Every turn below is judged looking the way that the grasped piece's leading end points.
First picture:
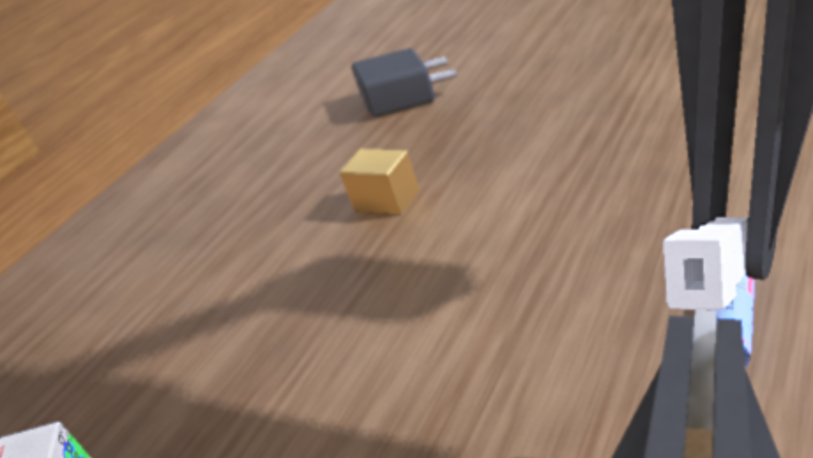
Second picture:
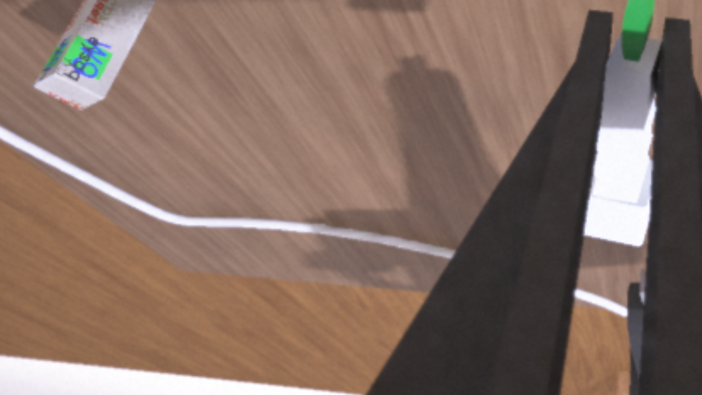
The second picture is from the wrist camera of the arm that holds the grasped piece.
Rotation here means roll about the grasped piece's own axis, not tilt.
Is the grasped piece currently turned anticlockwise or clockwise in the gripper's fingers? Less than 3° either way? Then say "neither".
Clockwise
